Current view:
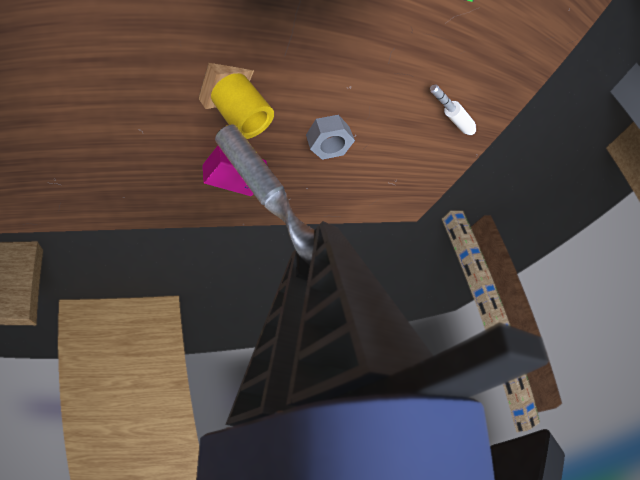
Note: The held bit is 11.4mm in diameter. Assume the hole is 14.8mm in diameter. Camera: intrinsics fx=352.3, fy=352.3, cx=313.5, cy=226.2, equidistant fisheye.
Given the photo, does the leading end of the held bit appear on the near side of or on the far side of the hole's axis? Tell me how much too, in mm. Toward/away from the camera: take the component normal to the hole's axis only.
19 mm to the near side

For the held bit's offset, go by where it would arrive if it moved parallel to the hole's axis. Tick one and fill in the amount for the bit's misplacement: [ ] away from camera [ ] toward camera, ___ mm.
Toward camera, 19 mm

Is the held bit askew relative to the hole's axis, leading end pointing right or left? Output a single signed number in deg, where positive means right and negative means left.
-1

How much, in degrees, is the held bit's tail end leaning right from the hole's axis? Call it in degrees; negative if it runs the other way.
+1

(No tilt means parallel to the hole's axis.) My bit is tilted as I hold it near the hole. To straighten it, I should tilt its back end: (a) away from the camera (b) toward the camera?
b

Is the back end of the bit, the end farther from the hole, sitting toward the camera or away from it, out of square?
Away from it

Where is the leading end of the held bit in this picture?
x=225, y=132

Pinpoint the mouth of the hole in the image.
x=255, y=123

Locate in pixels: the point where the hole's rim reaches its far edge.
x=259, y=129

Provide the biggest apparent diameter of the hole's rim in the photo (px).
30

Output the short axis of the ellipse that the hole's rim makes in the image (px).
15

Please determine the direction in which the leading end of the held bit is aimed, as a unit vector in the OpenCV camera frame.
[-0.60, -0.78, 0.19]

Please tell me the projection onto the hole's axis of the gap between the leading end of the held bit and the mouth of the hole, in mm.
6

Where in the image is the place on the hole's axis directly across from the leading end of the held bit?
x=262, y=132

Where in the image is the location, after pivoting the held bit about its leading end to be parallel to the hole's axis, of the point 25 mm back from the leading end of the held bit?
x=254, y=173

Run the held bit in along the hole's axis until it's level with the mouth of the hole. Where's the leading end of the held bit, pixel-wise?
x=218, y=122
